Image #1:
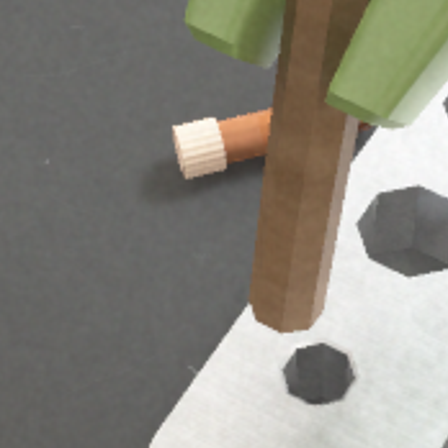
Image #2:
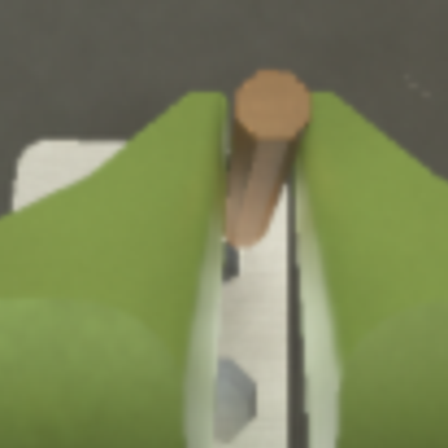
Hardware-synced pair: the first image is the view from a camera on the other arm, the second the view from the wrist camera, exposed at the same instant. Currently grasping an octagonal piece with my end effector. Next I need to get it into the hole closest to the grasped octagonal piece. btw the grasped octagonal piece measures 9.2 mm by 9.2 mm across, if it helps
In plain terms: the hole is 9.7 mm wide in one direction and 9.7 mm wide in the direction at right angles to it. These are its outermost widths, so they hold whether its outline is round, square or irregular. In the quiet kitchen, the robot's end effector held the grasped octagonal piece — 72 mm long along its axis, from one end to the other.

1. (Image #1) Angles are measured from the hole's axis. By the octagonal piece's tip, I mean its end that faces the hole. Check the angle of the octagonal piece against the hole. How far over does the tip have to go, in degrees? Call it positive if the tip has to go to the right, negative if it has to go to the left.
+6°
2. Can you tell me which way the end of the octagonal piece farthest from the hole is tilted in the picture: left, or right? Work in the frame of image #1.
Right
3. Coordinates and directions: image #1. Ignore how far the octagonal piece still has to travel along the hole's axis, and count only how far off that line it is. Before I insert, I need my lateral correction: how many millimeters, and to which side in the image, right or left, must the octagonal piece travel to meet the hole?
4.4 mm, right
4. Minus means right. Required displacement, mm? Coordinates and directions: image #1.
-4.4 mm
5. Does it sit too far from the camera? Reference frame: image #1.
Yes.
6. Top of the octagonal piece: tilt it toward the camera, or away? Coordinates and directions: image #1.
Toward
